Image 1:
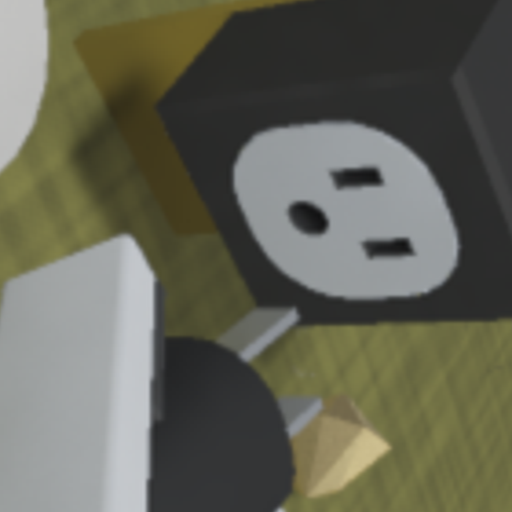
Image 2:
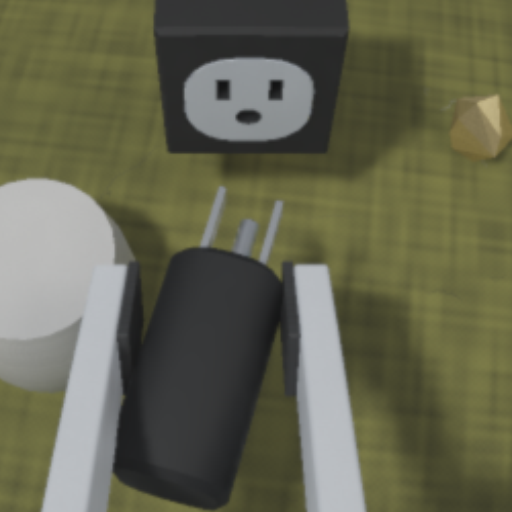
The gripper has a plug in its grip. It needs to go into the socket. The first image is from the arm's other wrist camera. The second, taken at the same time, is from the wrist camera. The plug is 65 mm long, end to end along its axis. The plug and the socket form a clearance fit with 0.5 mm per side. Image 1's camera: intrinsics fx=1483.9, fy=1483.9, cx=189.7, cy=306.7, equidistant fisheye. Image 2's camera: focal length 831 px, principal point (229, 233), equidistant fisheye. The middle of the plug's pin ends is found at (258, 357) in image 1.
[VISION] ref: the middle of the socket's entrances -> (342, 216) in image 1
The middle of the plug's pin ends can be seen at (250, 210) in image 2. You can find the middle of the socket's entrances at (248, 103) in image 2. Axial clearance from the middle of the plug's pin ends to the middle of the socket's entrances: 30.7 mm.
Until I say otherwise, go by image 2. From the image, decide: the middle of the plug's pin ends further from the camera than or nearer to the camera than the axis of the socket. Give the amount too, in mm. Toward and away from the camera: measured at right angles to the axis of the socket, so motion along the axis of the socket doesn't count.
Nearer, 1 mm
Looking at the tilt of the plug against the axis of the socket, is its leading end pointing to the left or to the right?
Right
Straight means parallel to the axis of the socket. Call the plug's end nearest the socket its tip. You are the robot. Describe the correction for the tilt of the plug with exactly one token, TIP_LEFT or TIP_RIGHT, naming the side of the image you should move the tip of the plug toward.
TIP_LEFT
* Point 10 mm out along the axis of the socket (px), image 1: (314, 259)
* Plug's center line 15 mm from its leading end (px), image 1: (195, 411)
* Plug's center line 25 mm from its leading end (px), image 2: (220, 311)
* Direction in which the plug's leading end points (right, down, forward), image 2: [0.27, -0.86, 0.43]
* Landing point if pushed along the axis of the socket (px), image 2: (249, 100)
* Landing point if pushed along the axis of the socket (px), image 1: (347, 215)
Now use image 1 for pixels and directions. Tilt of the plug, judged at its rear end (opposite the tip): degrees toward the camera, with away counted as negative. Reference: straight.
10°
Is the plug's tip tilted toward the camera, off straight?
No.
